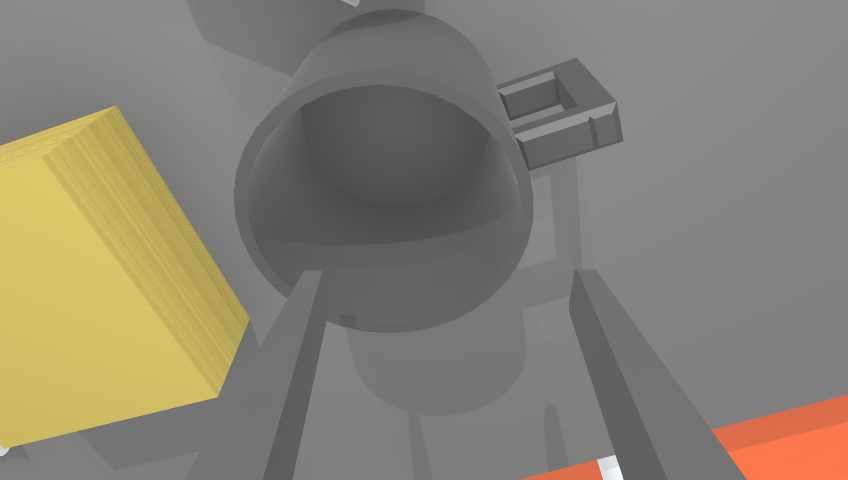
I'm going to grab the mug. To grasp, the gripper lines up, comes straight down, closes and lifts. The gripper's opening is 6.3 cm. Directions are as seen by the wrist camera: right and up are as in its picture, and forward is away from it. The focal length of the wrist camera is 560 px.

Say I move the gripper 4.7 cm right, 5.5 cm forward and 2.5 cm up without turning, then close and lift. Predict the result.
A finger hits the mug on the way in.
